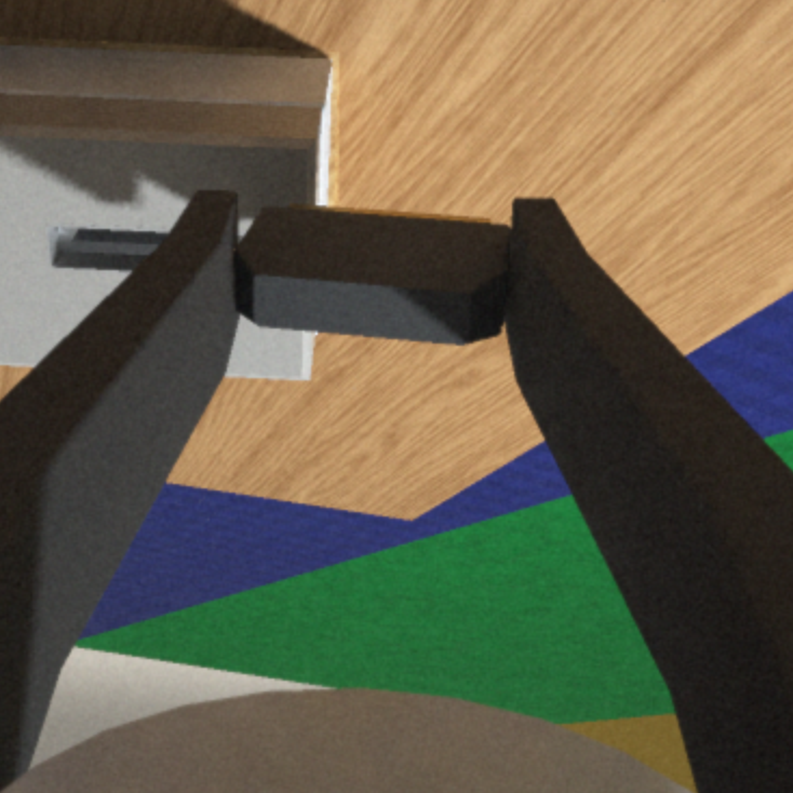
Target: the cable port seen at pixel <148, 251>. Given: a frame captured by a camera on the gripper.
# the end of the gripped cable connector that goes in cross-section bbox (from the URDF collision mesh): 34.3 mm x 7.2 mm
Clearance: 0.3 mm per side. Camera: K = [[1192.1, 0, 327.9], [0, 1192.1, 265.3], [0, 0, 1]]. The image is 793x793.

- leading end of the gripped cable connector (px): (388, 229)
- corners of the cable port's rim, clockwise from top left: (48, 226), (248, 235), (248, 276), (51, 267)
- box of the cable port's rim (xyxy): [48, 226, 248, 276]
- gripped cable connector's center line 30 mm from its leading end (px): (360, 308)
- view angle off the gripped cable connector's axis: 24°
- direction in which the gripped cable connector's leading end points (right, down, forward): [0.18, -0.41, 0.89]
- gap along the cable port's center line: 3.5 mm
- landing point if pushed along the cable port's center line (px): (388, 221)
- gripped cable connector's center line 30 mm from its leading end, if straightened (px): (389, 310)
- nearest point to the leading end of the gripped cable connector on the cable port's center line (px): (145, 260)

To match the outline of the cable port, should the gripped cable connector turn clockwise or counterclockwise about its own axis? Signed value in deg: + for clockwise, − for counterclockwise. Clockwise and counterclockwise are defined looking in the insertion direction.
1

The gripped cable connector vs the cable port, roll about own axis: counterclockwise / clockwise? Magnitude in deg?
counterclockwise, 1°

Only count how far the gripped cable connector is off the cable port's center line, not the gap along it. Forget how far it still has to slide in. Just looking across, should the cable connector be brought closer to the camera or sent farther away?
farther away

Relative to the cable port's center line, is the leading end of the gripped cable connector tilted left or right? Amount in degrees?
right, 8°

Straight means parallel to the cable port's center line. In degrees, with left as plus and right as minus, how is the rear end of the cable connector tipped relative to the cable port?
+8°

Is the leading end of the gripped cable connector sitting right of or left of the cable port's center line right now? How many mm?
right, 39.2 mm
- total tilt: 8°
